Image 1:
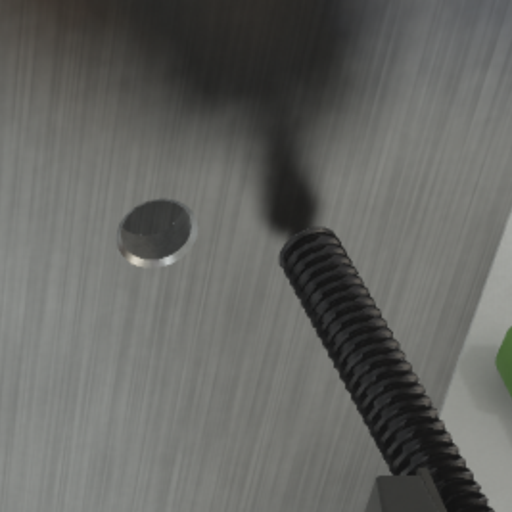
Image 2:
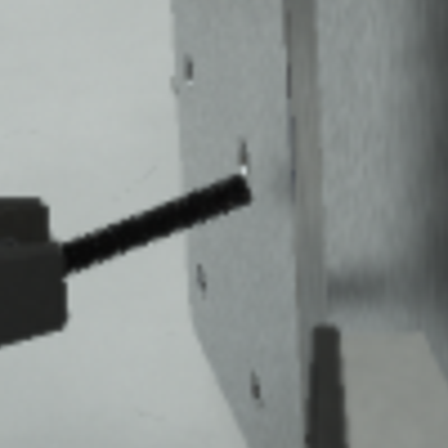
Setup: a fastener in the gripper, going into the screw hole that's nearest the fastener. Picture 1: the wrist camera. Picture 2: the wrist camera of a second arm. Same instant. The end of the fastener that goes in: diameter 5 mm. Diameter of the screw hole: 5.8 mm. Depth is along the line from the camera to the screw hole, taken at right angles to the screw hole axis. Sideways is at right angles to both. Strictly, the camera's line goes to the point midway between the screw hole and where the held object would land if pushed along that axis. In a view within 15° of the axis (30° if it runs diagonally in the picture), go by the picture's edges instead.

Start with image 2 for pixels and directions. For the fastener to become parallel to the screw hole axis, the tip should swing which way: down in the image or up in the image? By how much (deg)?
down, 13°
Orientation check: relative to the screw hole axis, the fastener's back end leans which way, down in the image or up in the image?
down
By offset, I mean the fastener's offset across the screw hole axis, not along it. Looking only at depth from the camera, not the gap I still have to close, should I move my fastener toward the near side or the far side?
Toward the far side.
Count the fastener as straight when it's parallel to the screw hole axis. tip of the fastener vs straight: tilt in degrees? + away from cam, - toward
+6°
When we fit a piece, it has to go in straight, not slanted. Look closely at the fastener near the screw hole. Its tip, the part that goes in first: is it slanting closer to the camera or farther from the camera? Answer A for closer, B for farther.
B
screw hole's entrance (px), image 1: (157, 233)
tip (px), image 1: (306, 247)
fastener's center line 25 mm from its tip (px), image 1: (440, 490)
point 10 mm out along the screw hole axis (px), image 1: (178, 305)
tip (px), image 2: (245, 188)
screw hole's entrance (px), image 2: (243, 157)
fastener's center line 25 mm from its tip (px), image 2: (85, 251)
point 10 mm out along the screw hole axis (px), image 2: (177, 166)
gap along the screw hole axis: 2.6 mm
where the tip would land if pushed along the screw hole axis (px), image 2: (263, 186)
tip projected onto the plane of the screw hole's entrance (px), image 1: (299, 230)
